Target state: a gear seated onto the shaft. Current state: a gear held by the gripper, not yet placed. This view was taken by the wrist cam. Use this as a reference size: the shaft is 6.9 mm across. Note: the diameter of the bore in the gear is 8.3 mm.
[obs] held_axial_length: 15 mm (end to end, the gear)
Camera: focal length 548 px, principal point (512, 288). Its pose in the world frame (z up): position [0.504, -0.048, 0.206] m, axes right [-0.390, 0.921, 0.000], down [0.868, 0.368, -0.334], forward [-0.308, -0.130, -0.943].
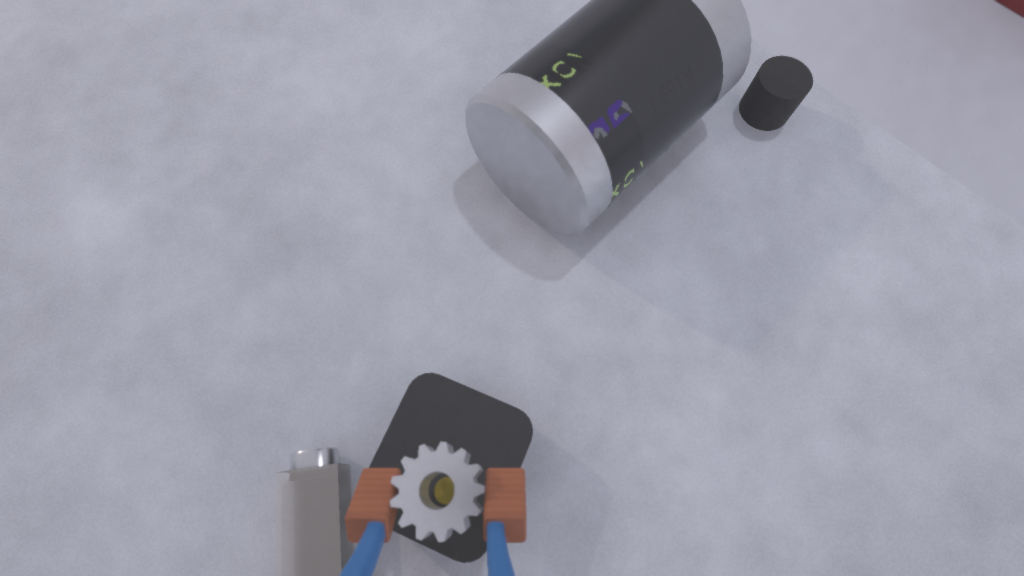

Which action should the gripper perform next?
It's lined up and straight, so guide it straight on.
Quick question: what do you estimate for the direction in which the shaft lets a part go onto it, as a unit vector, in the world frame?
[0.00, 0.00, -1.00]
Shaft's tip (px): (447, 490)
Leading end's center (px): (444, 490)
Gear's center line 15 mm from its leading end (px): (436, 490)
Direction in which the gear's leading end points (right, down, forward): [0.00, 0.34, 0.94]
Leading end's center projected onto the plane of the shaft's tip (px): (446, 489)
